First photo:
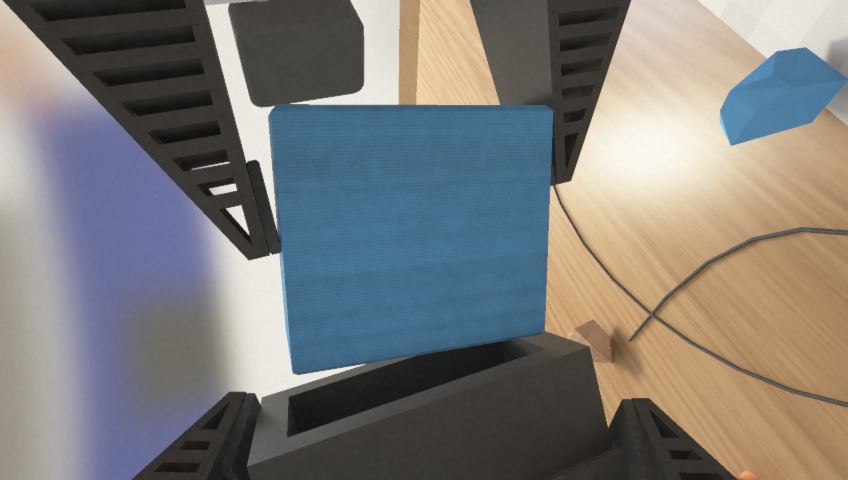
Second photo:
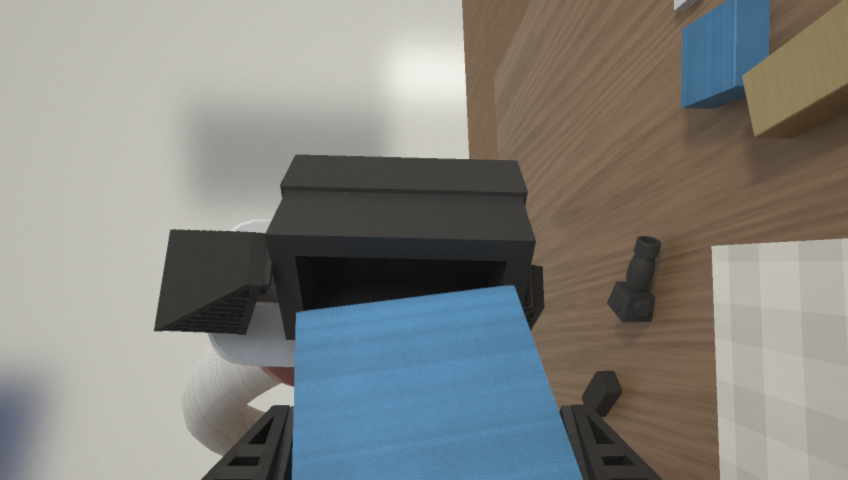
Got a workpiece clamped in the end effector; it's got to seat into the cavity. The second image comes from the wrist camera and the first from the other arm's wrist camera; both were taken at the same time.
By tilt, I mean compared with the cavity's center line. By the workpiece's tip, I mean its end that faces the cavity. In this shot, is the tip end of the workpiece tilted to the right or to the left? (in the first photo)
It's tilted to the left.
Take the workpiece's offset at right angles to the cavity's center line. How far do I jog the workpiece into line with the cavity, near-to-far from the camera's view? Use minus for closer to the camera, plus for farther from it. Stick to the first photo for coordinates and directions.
+0.9 mm
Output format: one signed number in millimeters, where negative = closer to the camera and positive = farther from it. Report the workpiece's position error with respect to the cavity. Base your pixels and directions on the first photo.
-0.9
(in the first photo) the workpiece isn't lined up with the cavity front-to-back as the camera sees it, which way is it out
forward, toward the camera
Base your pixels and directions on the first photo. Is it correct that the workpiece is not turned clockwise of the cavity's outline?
Yes
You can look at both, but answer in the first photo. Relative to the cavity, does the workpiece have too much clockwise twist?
No.
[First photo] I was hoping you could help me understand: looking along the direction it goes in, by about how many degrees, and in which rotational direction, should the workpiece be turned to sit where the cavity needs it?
2° clockwise
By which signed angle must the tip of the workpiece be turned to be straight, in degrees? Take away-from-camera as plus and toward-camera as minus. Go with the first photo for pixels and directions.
-10°
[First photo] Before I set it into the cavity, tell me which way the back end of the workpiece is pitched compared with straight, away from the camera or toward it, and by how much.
Toward the camera by 10°
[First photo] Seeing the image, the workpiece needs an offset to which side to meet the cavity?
The left
